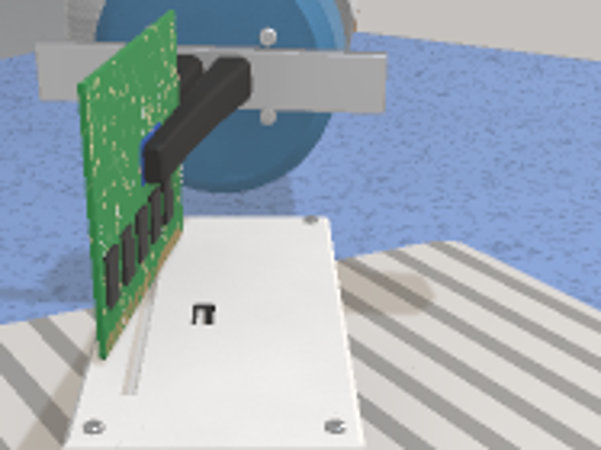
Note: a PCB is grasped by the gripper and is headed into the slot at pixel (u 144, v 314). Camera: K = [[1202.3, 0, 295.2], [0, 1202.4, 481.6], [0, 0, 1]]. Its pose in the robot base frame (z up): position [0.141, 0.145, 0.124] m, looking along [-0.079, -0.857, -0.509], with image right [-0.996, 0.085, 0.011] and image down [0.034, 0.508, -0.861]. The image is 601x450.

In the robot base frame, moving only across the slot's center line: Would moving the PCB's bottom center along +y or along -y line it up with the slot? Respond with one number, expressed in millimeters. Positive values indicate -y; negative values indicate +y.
-13
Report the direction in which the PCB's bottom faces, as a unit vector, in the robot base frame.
[0.00, 0.00, -1.00]
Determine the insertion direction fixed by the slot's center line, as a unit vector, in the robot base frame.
[0.00, 0.00, -1.00]
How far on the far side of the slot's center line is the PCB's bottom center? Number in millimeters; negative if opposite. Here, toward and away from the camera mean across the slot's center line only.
+13
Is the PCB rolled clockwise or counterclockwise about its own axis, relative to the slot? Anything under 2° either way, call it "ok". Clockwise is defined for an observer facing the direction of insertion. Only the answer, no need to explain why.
Clockwise
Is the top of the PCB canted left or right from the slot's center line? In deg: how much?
0°
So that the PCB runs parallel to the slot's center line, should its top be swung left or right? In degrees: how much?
0°
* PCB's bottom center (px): [146, 288]
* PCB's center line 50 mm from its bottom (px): [134, 78]
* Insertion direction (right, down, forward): [-0.01, 0.86, 0.51]
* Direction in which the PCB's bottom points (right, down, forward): [-0.01, 0.86, 0.51]
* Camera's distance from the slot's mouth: 29.0 cm
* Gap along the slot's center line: 2 mm
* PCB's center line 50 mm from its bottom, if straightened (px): [134, 78]
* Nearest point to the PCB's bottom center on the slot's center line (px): [144, 308]
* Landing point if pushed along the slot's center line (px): [146, 294]
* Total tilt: 0°
